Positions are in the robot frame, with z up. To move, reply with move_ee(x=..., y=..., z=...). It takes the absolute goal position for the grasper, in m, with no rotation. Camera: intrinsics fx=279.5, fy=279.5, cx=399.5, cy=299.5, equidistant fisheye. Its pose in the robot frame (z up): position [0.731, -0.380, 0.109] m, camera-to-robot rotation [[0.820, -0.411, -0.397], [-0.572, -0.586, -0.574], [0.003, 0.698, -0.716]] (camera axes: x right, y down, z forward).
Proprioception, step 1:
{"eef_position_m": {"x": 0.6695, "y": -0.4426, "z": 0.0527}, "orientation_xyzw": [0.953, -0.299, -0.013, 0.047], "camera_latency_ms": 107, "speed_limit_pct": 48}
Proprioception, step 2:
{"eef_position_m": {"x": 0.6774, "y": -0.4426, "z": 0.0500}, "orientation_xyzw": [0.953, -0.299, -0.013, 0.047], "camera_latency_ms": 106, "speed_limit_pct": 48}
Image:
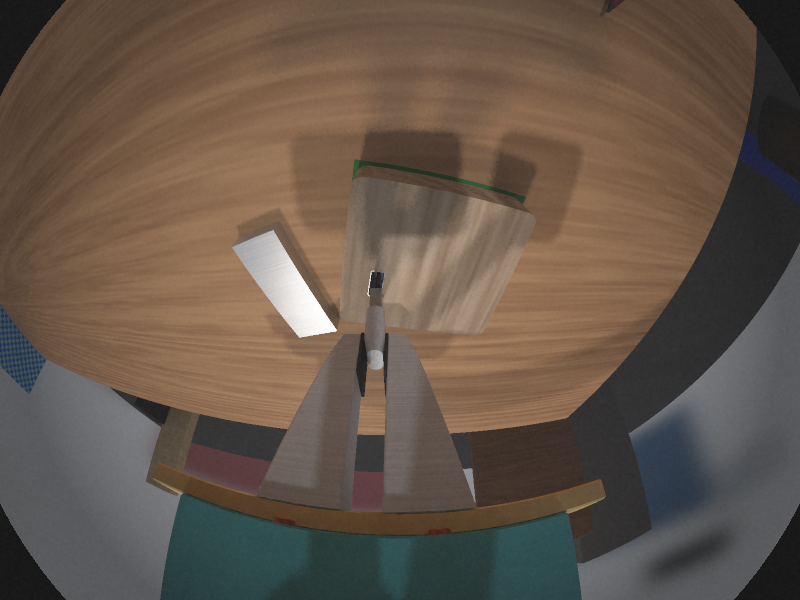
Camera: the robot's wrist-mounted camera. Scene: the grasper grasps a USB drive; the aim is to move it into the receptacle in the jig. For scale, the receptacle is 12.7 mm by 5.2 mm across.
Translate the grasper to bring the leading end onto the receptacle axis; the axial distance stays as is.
move_ee(x=0.6799, y=-0.4387, z=0.0497)
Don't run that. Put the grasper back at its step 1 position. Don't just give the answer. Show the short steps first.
Now at {"x": 0.6774, "y": -0.4426, "z": 0.0500}
Move by {"x": -0.0079, "y": 0.0000, "z": 0.0027}
x: 0.6774 - 0.0079 = 0.6695
y: -0.4426 + 0.0000 = -0.4426
z: 0.0500 + 0.0027 = 0.0527
=> move_ee(x=0.6695, y=-0.4426, z=0.0527)
